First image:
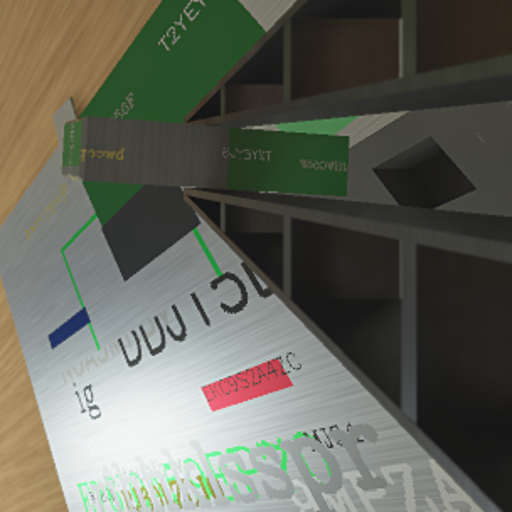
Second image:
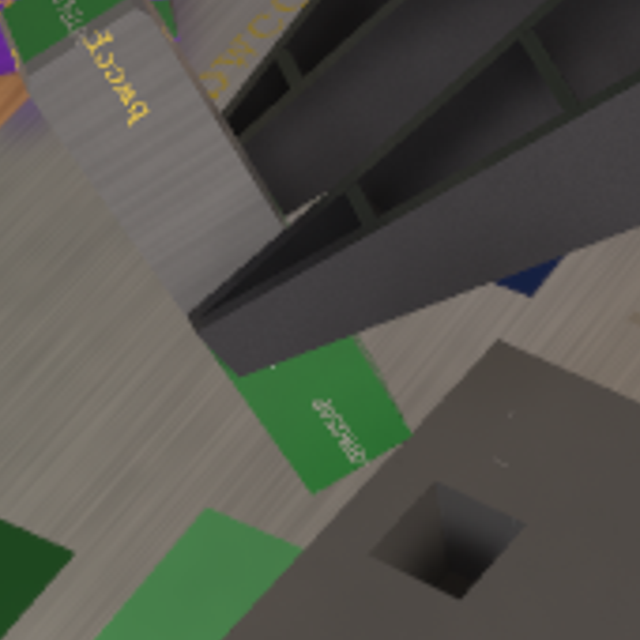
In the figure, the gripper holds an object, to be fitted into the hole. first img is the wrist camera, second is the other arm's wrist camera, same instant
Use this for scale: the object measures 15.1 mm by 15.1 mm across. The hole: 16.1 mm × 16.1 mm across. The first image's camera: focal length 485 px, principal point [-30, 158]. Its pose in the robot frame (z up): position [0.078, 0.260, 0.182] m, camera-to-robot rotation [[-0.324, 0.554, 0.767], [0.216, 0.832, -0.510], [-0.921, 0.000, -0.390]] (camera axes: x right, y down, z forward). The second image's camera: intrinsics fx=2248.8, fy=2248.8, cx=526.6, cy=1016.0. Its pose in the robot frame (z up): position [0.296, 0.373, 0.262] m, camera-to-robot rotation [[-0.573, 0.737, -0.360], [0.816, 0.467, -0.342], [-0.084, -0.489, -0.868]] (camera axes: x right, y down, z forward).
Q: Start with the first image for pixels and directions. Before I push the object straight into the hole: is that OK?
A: Not yet. Tilt the object's tail end 4° toward the bottom of the picture and 16° toward the viewer, pivoting on its tip. Twist it 34° anticlockwise, as seen from its tail end. Move the object 4 mm toward the bottom of the picture and 10 mm toward the viewer. Then guide it straight in.
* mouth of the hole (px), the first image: [420, 178]
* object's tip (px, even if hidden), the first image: [325, 166]
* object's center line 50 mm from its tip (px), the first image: [147, 154]
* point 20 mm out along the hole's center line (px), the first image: [374, 179]
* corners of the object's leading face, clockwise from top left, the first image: [306, 142], [349, 140], [346, 192], [304, 189]
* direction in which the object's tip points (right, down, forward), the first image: [0.99, 0.06, 0.12]
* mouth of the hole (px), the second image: [447, 539]
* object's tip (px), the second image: [347, 434]
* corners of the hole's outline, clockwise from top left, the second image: [434, 479], [527, 524], [459, 601], [367, 554]
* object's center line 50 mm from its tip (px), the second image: [160, 150]
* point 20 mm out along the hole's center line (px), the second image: [429, 437]
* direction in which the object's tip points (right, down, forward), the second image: [0.36, 0.42, 0.83]
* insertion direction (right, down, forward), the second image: [0.08, 0.49, 0.87]
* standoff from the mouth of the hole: 22 mm
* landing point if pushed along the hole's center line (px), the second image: [372, 547]
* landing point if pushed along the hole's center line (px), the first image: [375, 166]
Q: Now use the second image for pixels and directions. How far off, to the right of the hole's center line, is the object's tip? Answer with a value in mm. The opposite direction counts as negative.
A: -10
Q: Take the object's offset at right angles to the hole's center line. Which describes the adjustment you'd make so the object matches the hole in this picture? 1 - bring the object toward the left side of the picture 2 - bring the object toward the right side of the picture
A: 2
